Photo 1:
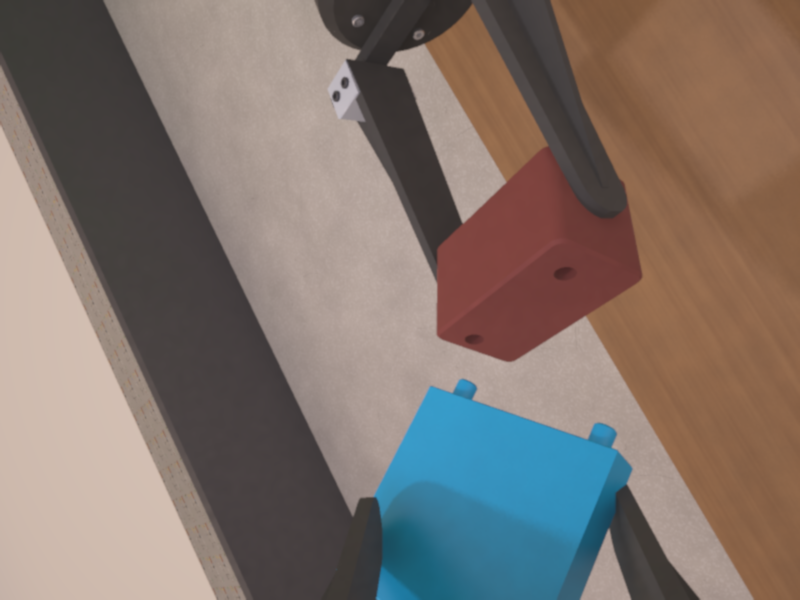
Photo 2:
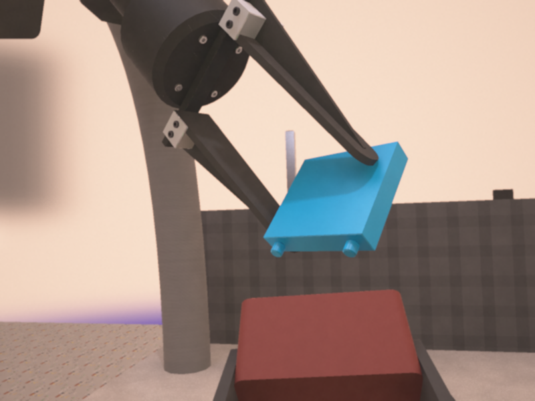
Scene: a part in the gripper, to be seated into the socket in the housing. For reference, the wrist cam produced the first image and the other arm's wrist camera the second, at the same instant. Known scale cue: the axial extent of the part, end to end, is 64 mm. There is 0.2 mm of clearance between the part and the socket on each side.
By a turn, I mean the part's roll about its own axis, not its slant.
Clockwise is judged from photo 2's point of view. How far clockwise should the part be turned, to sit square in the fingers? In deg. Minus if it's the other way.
-27.9
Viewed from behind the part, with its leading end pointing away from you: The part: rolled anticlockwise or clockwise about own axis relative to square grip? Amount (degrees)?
Anticlockwise, 27.9°
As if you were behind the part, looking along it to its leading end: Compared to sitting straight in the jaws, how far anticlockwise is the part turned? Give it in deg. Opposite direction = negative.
27.9
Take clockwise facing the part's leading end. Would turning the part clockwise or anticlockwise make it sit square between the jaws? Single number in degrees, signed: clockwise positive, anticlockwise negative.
-27.9
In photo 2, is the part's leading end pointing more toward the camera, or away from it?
Toward
